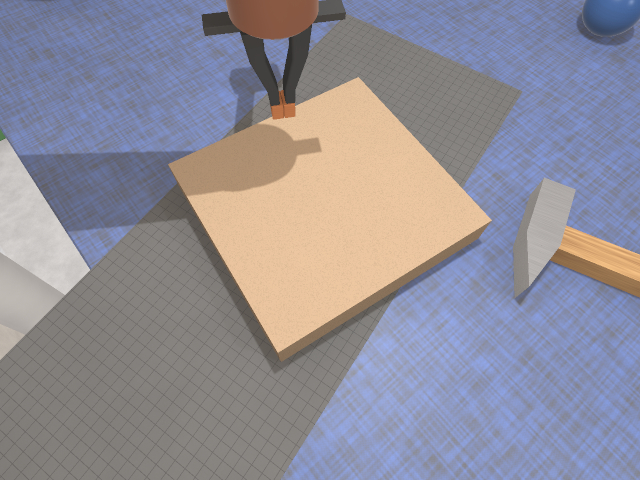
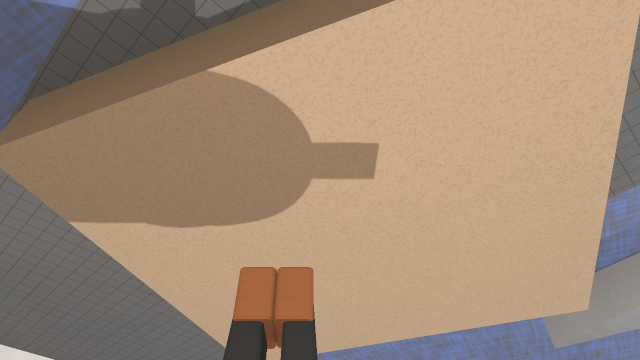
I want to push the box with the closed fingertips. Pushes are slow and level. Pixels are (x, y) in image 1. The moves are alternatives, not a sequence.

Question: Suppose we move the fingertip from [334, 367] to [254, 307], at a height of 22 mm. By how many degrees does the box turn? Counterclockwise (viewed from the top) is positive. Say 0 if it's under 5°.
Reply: -18

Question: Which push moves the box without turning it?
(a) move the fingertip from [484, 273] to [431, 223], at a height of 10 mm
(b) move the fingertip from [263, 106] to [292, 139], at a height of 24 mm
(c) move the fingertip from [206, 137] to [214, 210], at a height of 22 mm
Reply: (b)

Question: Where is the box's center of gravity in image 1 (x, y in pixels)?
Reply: [324, 201]

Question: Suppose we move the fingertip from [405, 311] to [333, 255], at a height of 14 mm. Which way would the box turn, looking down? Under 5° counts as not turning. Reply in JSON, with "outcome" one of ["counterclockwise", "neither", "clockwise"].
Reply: {"outcome": "clockwise"}

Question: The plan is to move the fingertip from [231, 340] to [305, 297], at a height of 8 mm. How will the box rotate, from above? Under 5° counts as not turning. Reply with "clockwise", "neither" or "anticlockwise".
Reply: anticlockwise
